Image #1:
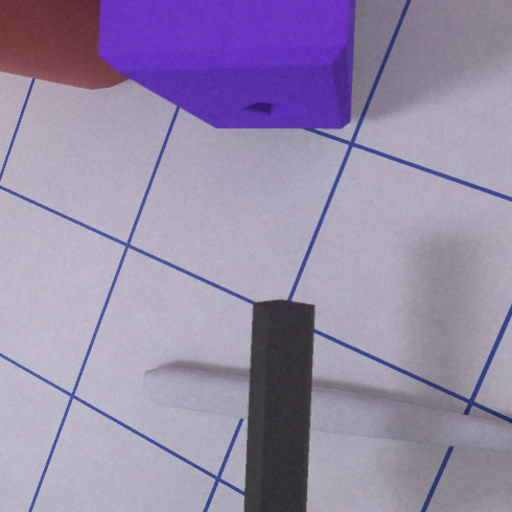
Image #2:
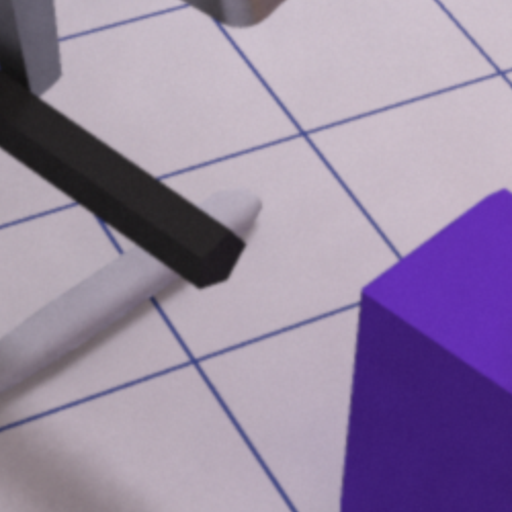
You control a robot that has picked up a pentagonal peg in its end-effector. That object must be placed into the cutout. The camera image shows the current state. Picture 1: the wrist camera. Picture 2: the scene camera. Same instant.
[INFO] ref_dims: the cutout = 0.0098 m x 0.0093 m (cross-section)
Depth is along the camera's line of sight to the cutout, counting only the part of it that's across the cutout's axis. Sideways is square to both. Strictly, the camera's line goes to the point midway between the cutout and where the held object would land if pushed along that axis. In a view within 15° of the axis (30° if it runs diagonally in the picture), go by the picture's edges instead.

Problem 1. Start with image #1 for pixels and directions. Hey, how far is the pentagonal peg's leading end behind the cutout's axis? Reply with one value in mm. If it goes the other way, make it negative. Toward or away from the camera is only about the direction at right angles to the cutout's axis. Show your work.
Image #1: tip at (285, 305), cutout at (275, 109)
Image #2: tip at (221, 260), cutout at (396, 375)
Let g be the gap along the axis, d the offset away from image #1's camera, and s the offset to the right in image #1
s ≈ 2.7 mm
In image #1 it looks 27.9 mm out along the axis: 0.98 g + 0.19 d = 27.9
In image #2 it looks 28.2 mm out along the axis: 0.91 g - 0.36 d + 0.2 s = 28.2
Solving: g = 29.1 mm, d = -3.3 mm
=> -3.3
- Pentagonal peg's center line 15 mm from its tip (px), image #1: (281, 410)
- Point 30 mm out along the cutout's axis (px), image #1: (267, 306)
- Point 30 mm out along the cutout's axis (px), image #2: (232, 260)
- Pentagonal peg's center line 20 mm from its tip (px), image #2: (117, 188)
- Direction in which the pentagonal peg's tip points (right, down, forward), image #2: [0.78, 0.47, -0.41]
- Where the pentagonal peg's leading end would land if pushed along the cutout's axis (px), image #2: (382, 373)
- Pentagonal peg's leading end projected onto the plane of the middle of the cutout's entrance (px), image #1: (294, 105)

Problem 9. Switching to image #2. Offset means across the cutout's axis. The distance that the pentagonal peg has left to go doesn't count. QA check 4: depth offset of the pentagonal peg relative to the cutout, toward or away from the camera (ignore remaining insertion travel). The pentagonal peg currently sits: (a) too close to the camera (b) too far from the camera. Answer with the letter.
a
